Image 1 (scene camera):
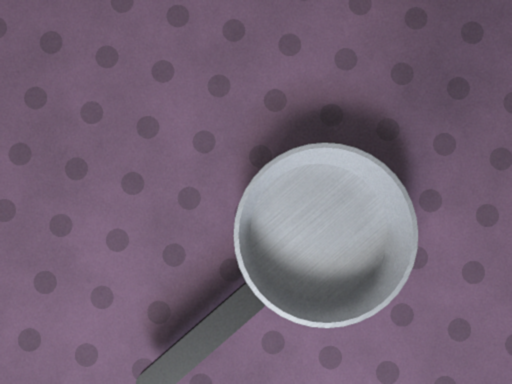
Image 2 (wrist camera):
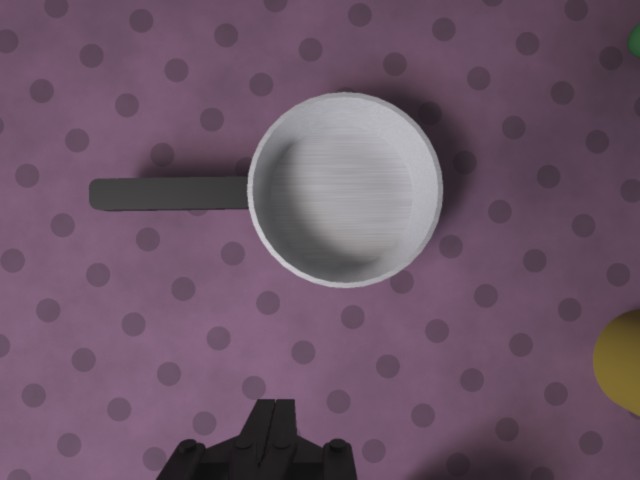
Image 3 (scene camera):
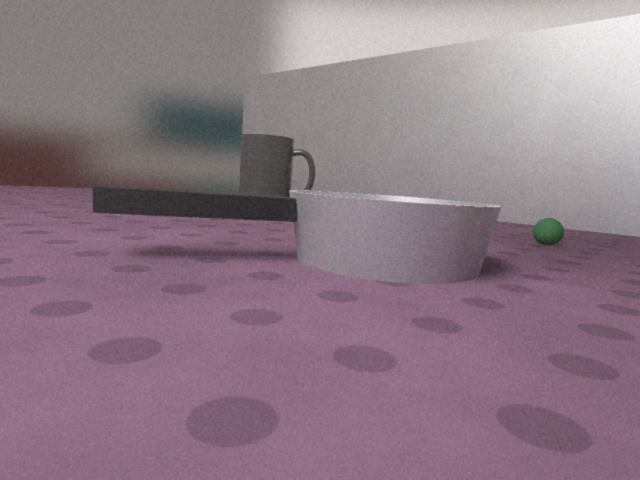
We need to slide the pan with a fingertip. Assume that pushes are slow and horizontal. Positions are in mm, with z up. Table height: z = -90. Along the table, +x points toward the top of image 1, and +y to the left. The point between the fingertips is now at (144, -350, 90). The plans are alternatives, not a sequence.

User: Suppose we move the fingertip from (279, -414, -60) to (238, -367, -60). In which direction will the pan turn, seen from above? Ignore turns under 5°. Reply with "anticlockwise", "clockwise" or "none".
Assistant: clockwise

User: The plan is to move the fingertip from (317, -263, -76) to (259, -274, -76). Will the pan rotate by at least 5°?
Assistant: Yes.

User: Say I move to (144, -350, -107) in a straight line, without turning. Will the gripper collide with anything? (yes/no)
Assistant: yes

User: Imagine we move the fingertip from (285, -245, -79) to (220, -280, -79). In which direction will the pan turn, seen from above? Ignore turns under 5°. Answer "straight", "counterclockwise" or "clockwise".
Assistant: counterclockwise
